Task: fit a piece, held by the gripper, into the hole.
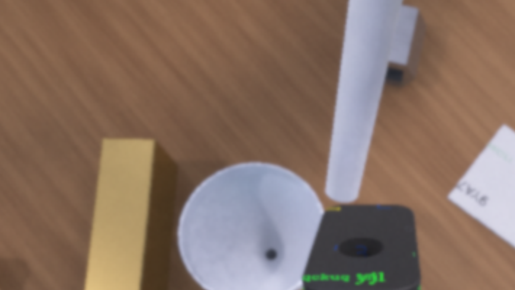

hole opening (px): [360, 247]
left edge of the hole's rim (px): [337, 248]
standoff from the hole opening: 11 mm
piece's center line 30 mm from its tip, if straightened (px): [333, 12]
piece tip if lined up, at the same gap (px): [359, 191]
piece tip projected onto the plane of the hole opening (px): [344, 247]
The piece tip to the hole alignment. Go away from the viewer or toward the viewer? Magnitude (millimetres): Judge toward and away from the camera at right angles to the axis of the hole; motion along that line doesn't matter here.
0 mm
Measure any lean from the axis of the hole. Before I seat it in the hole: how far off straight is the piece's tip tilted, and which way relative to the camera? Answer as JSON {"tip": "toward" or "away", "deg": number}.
{"tip": "away", "deg": 16}
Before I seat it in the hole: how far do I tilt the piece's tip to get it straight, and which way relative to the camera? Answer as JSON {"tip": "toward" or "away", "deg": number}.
{"tip": "toward", "deg": 16}
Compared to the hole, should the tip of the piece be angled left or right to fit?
Right.
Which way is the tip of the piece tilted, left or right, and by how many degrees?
Left, 11 degrees
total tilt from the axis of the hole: 19°
